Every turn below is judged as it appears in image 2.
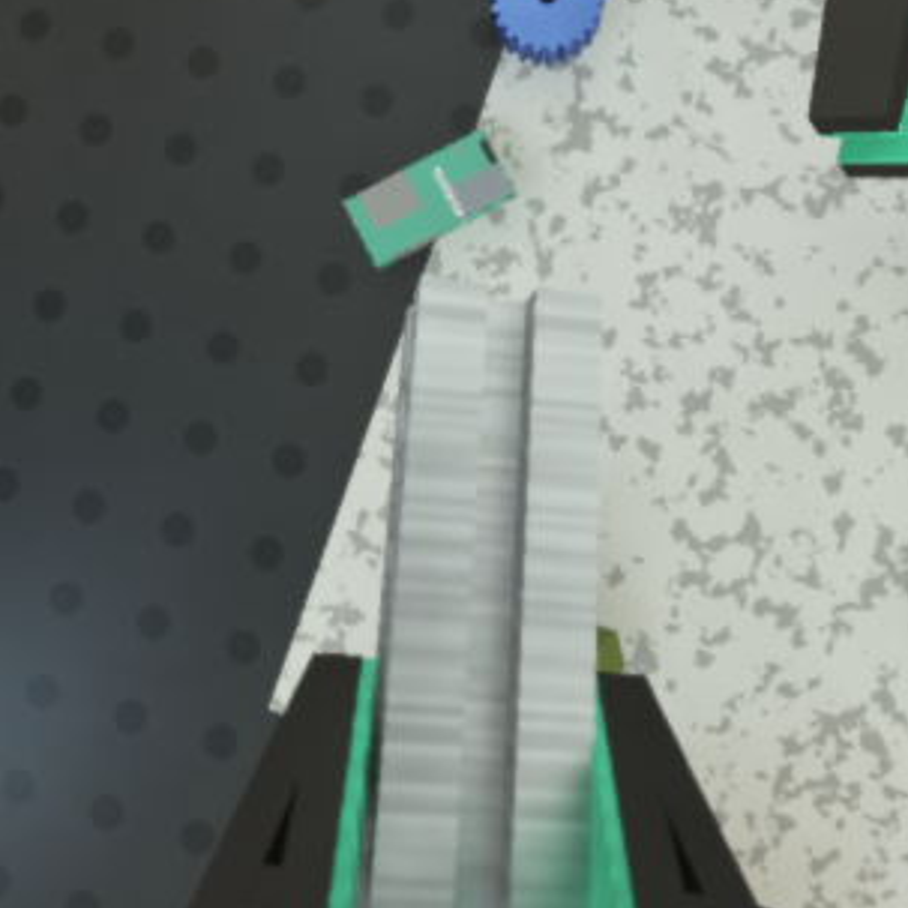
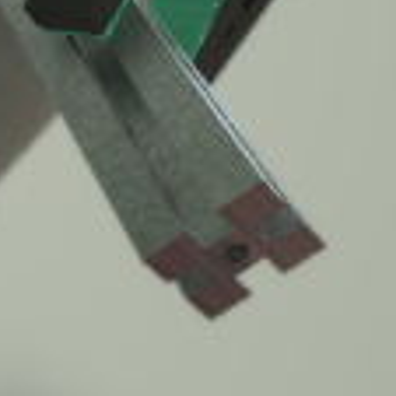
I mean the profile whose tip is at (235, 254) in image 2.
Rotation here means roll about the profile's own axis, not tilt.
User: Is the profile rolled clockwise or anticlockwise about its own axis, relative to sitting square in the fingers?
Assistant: Anticlockwise
